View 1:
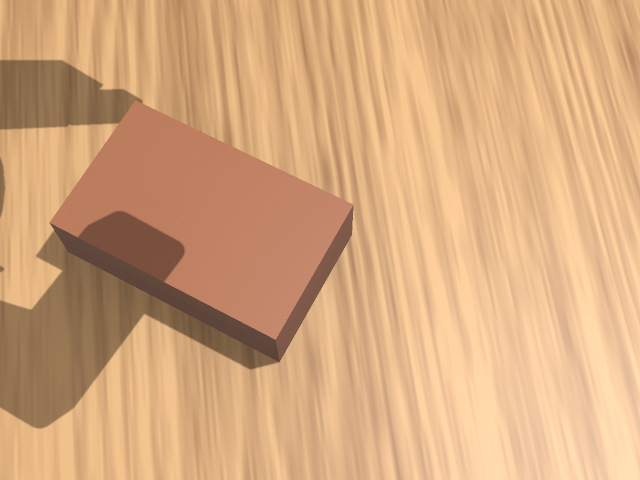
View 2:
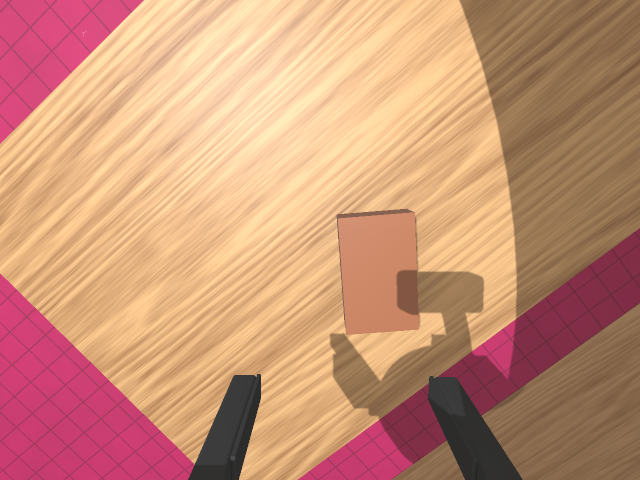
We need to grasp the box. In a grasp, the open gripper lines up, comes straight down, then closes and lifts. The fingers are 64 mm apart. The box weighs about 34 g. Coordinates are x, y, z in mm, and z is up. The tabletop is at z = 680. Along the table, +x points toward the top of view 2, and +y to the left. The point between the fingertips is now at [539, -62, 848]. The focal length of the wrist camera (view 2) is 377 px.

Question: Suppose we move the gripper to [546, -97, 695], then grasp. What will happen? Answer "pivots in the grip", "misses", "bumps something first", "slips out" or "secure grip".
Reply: secure grip
